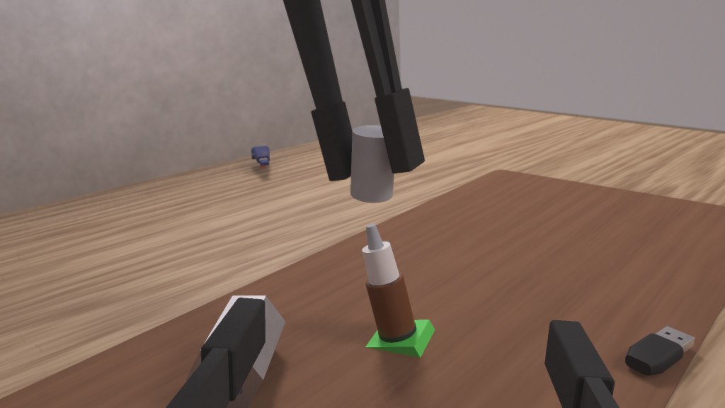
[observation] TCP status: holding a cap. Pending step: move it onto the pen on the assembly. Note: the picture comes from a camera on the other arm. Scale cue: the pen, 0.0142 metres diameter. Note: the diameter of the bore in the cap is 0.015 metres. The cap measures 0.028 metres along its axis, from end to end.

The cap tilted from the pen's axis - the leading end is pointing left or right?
Left
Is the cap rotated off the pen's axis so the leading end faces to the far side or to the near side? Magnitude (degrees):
Far side, 10°
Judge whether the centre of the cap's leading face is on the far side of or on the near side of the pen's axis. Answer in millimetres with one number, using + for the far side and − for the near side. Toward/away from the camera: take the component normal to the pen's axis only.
-0.2
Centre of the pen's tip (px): [370, 225]
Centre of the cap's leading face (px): [371, 194]
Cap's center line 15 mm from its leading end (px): [373, 161]
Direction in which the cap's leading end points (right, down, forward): [-0.04, 0.92, 0.39]
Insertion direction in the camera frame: [0.24, 0.94, 0.24]
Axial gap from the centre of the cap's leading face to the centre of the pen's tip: 13.4 mm
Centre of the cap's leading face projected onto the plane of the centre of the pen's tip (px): [378, 223]
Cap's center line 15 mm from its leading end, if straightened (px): [363, 161]
